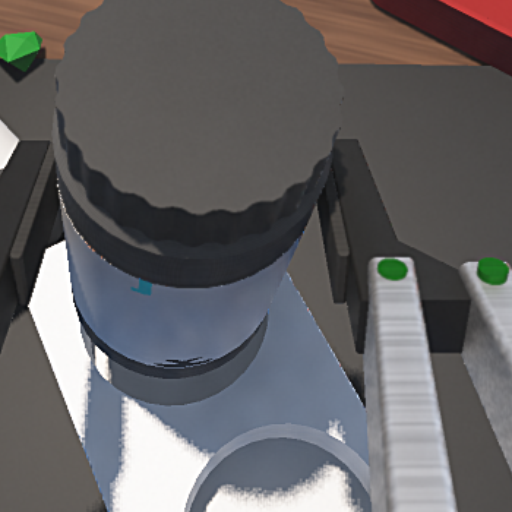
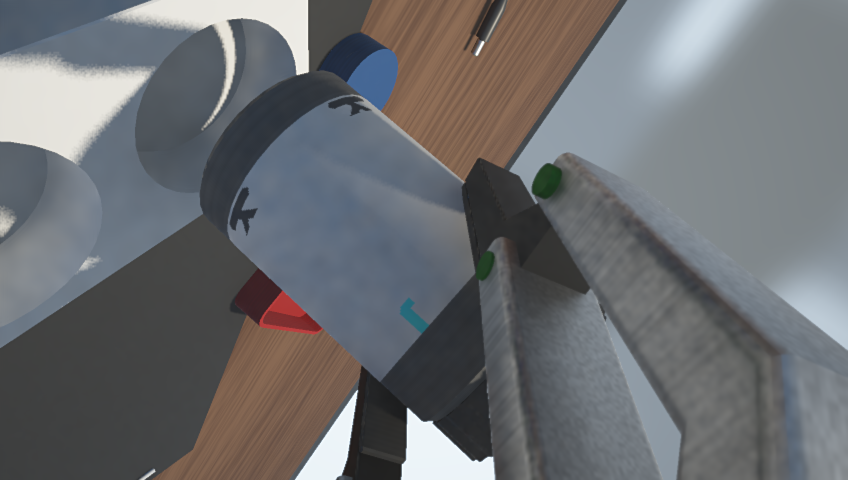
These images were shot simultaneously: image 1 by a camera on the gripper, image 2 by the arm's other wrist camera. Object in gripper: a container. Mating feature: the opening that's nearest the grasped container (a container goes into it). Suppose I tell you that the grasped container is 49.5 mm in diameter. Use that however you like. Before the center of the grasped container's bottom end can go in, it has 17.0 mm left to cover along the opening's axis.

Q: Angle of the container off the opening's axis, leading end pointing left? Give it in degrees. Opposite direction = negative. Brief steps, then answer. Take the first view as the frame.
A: Leading end at [172, 278]
50 mm back along its center line: [186, 186]
If it were straight, that would be at [157, 196]
The difference has a component of 30.3 px right
At about 5.06 px/mm, that's 30.3 / 5.06 = 6.0 mm
Its rear end leans asin(6.0 / 50) = 7° that way, so its leading end points left
Answer: 7

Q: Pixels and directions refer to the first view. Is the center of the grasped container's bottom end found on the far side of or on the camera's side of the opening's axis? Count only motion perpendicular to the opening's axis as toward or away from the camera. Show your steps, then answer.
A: The first view: leading end at [172, 278], opening at [174, 304]
The second view: leading end at [275, 148], opening at [226, 113]
Let g be the gap along the axis, d the offset away from the first view's camera, and s the offset to the right in the first view
s ≈ 0.7 mm
In the first view it looks 6.2 mm out along the axis: 0.29 g + 0.96 d - 0.01 s = 6.2
In the second view it looks 14.2 mm out along the axis: 0.78 g + 0.46 d + 0.43 s = 14.2
Solving: g = 17.0 mm, d = 1.3 mm
Answer: far side

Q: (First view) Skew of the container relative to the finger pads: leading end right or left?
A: left

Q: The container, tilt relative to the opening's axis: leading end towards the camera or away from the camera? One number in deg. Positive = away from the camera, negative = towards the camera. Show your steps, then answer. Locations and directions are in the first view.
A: If it were straight, the container would be seen about 19° from end-on
It's seen about 21° from end-on
Its rear end leans 21 - 19 = 2° away from the camera, so its leading end points towards the camera
Answer: -2
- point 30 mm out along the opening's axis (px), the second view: [308, 175]
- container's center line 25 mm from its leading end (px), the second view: [344, 210]
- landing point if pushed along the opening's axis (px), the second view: [230, 114]
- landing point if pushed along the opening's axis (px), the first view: [176, 299]
